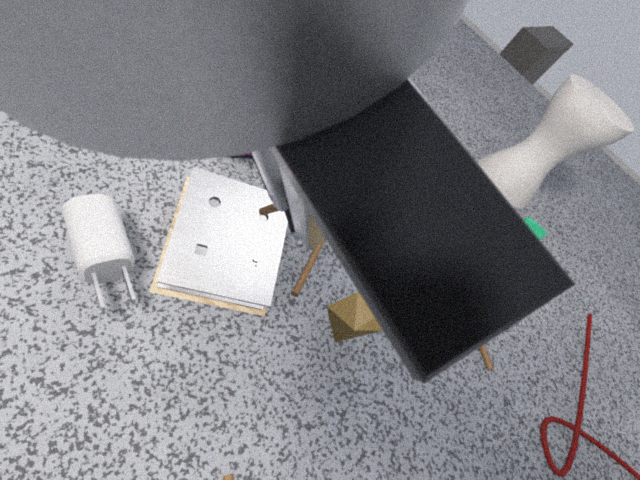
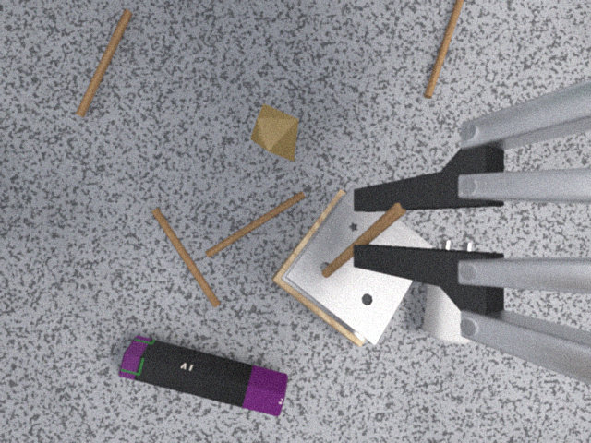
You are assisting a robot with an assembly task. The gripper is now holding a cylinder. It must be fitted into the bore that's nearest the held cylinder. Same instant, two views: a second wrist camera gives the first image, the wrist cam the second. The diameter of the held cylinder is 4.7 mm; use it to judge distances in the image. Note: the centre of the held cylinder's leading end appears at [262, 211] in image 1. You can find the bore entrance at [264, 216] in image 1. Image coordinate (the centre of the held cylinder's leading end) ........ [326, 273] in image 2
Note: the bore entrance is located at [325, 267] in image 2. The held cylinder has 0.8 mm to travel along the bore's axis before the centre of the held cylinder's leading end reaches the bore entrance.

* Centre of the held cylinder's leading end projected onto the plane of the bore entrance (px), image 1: [262, 211]
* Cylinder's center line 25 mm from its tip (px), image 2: [345, 256]
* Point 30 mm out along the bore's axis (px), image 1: [279, 196]
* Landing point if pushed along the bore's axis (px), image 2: [325, 273]

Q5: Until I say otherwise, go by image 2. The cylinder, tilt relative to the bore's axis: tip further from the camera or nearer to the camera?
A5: Nearer

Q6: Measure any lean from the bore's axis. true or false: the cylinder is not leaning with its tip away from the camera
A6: true

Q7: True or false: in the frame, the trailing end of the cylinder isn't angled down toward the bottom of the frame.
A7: True

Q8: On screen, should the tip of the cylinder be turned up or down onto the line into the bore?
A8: up
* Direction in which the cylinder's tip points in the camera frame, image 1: [-0.40, 0.00, 0.92]
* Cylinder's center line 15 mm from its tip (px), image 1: [269, 209]

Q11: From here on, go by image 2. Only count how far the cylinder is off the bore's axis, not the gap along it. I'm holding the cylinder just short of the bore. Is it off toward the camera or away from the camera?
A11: It's off toward the camera.

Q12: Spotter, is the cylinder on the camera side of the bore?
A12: Yes
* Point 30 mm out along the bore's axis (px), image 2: [345, 261]

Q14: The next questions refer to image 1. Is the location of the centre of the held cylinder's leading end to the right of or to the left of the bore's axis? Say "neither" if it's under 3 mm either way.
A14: neither
